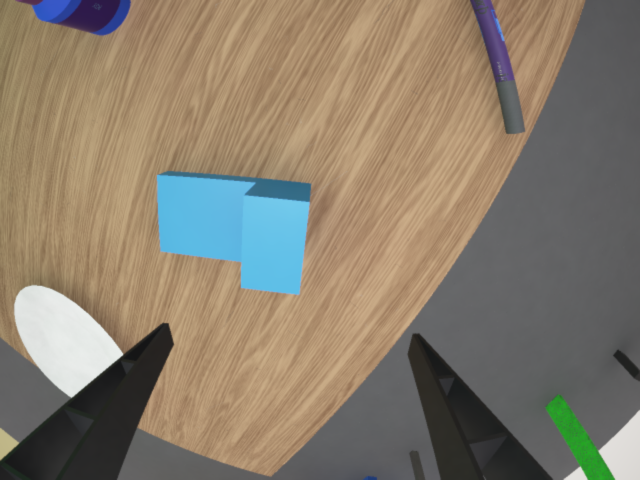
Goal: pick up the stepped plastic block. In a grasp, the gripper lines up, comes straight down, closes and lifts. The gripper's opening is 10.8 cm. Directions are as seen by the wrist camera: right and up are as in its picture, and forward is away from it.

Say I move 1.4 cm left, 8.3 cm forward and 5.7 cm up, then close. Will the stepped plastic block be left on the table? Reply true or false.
false

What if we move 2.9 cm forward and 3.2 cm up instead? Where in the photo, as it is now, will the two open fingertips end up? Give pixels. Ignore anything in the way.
[192, 260] and [396, 266]

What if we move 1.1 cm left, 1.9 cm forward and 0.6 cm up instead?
[166, 310] and [377, 320]

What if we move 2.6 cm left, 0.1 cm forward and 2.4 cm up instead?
[123, 279] and [352, 291]

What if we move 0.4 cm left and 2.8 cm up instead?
[160, 273] and [403, 282]

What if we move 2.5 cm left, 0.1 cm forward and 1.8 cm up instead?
[126, 292] and [355, 306]

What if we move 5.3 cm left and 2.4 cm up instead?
[82, 276] and [288, 291]

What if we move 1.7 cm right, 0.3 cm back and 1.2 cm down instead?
[205, 363] and [445, 366]

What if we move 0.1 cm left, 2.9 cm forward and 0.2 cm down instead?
[192, 323] and [392, 331]
